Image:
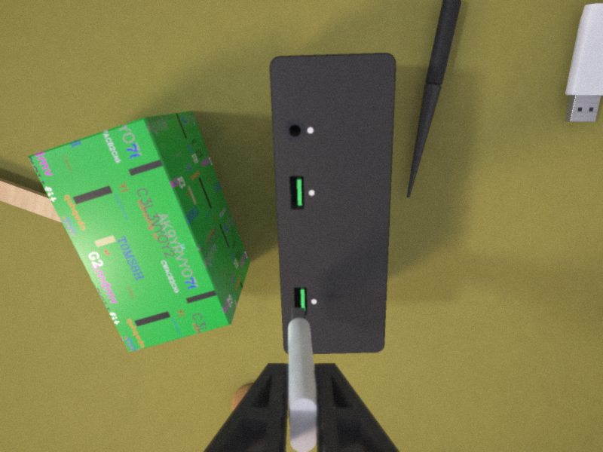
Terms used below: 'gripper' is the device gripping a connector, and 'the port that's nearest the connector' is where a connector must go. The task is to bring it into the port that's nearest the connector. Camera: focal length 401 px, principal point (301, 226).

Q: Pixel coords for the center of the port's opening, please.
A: (300, 301)
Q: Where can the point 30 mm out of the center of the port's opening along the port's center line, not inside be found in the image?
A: (300, 346)
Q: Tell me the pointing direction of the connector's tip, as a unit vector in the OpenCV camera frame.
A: [-0.03, -0.29, 0.96]
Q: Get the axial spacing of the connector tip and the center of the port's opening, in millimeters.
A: 14 mm
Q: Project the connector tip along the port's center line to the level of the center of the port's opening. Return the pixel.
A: (298, 303)
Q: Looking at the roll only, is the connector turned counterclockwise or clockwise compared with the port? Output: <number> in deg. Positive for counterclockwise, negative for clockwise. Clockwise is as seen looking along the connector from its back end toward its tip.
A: -2
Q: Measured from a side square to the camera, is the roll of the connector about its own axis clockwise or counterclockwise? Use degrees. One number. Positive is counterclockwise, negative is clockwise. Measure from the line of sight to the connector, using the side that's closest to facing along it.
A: -2
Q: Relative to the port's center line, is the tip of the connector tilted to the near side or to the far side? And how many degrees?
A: Far side, 1°
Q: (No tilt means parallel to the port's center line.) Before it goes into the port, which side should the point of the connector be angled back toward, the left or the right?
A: It should be angled back toward the right.
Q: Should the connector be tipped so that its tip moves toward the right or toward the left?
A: Its tip should move toward the right.
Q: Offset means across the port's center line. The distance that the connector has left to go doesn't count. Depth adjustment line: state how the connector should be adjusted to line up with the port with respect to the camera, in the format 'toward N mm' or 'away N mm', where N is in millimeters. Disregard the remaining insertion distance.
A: toward 1 mm
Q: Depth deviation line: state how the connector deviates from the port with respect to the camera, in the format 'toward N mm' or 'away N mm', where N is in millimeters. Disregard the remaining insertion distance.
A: away 1 mm
